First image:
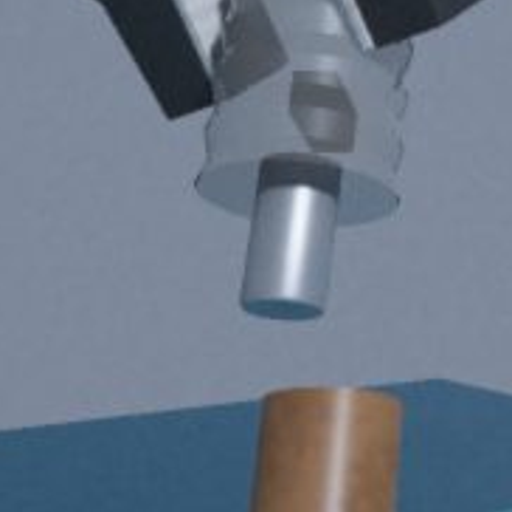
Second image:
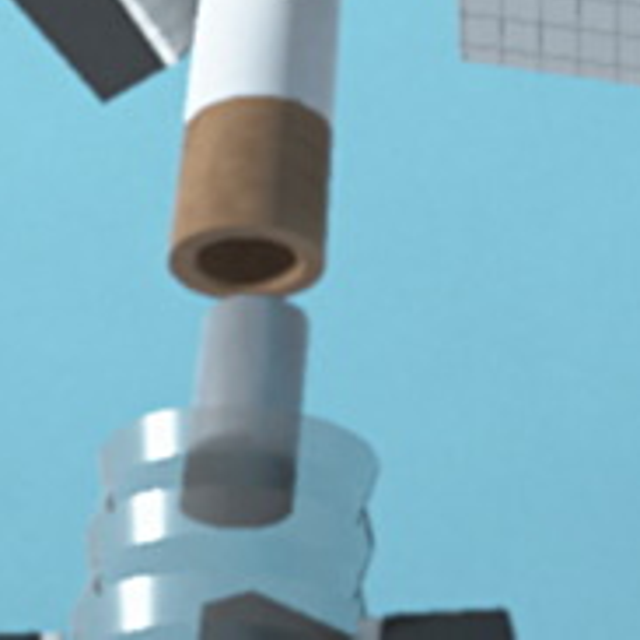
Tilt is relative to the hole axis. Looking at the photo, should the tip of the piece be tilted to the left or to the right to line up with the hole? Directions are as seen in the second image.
To the left.

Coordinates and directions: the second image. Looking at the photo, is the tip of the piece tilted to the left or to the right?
To the right.

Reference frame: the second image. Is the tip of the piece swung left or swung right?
It's swung right.

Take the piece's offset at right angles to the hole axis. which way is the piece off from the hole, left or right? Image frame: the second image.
right

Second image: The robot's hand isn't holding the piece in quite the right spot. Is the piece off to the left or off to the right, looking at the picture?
It's off to the right.

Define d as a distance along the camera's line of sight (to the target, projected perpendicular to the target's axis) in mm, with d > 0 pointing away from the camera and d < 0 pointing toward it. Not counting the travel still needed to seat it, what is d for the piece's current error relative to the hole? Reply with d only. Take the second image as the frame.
-6
